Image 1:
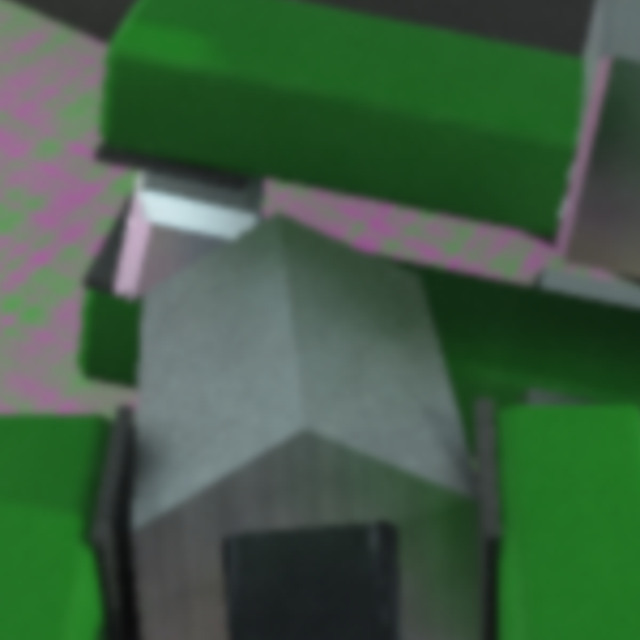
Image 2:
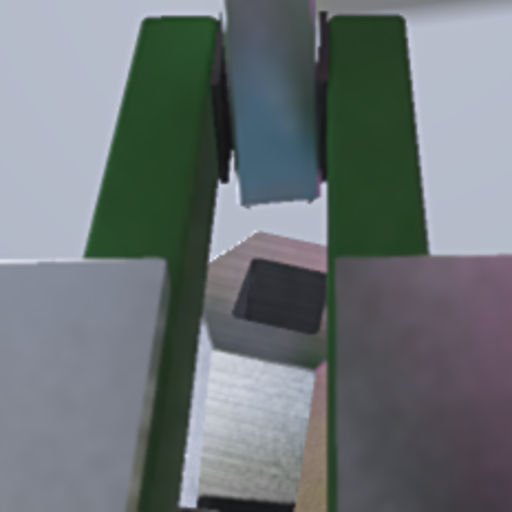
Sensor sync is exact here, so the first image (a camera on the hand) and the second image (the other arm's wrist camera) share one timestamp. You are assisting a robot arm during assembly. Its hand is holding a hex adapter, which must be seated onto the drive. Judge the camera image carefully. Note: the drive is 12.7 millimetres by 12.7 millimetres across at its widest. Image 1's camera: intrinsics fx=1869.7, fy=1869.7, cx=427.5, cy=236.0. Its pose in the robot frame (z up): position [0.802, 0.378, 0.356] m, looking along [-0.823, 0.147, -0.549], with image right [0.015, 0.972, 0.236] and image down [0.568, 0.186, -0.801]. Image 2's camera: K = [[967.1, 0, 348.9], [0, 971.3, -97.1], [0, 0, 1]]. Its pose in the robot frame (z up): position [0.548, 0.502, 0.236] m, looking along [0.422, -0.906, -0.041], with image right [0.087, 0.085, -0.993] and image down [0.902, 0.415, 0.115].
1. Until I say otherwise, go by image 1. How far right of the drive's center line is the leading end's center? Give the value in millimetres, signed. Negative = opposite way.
10.5
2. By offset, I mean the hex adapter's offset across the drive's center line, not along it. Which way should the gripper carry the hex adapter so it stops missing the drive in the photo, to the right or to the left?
It should carry it to the left.
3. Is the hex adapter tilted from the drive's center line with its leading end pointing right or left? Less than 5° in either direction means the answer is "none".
none
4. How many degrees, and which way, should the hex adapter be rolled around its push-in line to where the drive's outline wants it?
16° clockwise.
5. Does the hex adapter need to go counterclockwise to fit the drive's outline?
No
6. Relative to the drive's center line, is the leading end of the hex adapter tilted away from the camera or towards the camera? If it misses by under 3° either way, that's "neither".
Away
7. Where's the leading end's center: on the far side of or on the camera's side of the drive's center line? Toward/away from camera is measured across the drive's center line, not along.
Far side
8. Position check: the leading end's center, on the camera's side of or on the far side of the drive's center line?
Far side
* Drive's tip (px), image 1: (185, 267)
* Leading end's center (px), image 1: (285, 354)
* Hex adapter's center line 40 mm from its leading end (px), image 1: (312, 592)
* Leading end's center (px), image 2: (283, 294)
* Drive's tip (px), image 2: (278, 184)
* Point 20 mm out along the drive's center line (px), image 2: (283, 280)
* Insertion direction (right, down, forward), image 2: [-0.01, -0.91, -0.42]
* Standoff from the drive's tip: 12.1 mm
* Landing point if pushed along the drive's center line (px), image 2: (280, 233)
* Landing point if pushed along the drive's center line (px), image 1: (289, 287)
